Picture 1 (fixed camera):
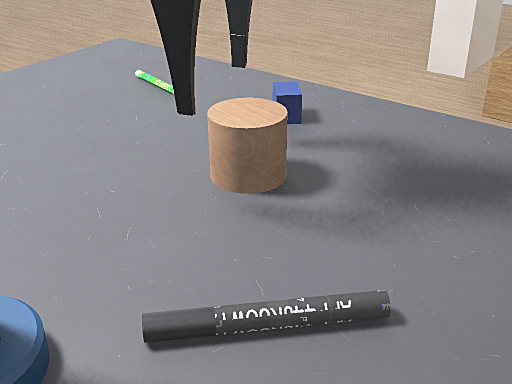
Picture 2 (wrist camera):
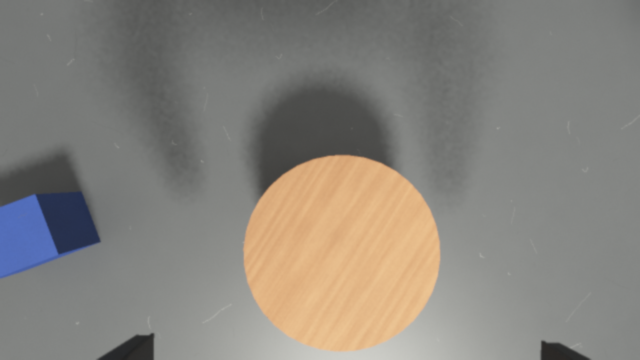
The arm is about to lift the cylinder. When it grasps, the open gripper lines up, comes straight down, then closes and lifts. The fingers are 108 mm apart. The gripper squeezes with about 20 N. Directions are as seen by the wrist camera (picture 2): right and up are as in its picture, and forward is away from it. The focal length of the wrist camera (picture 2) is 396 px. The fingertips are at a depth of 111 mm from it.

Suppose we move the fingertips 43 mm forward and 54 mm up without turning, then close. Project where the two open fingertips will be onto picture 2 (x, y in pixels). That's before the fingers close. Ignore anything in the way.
(200, 166) and (477, 172)

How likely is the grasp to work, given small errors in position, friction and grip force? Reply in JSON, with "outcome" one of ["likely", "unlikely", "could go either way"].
{"outcome": "unlikely"}
